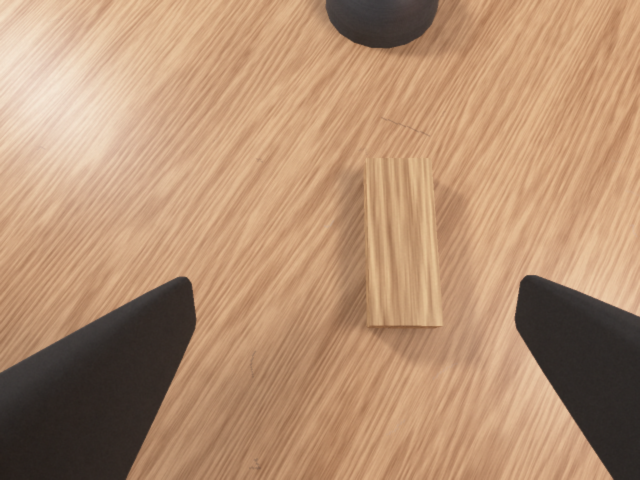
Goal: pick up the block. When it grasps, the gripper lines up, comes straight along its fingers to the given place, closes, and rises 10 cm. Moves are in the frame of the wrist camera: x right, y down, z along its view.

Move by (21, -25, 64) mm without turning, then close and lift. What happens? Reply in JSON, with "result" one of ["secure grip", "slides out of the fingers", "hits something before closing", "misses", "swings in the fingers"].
{"result": "secure grip"}
